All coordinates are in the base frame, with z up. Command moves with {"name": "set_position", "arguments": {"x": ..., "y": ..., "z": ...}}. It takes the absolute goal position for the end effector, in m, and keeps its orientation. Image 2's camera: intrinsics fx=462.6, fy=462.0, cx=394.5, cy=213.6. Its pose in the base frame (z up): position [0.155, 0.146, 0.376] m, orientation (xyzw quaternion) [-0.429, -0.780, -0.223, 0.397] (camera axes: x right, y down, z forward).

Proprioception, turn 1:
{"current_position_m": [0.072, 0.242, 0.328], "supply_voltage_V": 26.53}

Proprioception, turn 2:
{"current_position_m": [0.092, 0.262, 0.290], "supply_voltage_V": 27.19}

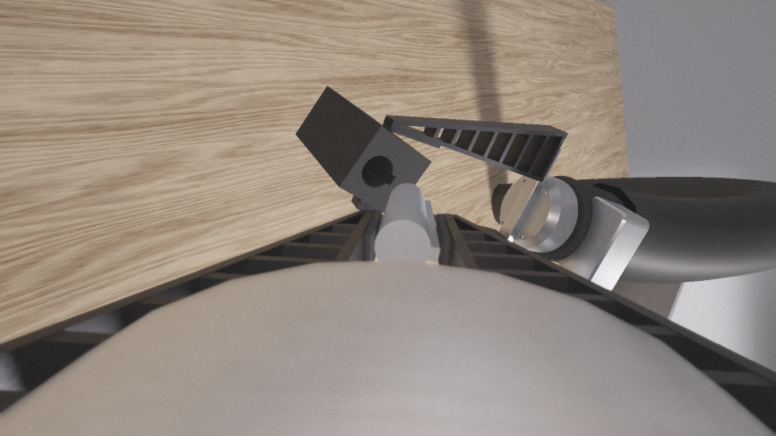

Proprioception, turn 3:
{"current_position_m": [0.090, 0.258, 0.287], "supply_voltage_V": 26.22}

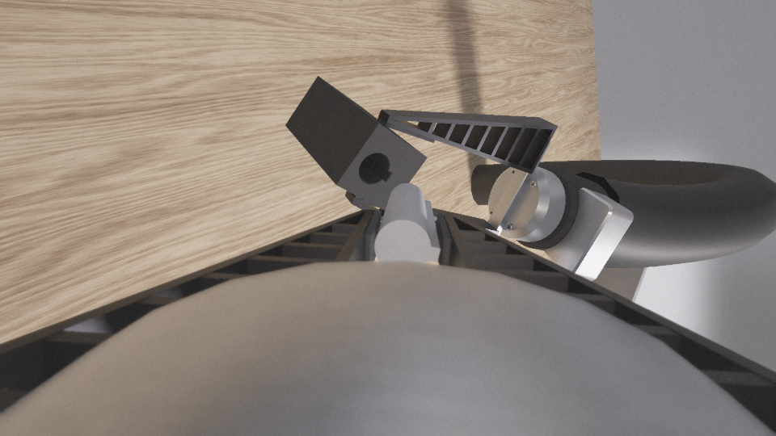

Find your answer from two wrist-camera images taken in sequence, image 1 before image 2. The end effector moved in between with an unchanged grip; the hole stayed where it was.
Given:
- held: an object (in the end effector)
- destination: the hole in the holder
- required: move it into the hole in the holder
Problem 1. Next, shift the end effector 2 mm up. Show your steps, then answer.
Now at [0.090, 0.258, 0.287]
Move by [0.000, 0.000, 0.002]
x: 0.090 + 0.000 = 0.090
y: 0.258 + 0.000 = 0.258
z: 0.287 + 0.002 = 0.289
Answer: {"name": "set_position", "arguments": {"x": 0.090, "y": 0.258, "z": 0.289}}
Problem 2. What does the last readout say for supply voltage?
26.22 V
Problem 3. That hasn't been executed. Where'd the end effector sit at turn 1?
[0.072, 0.242, 0.328]
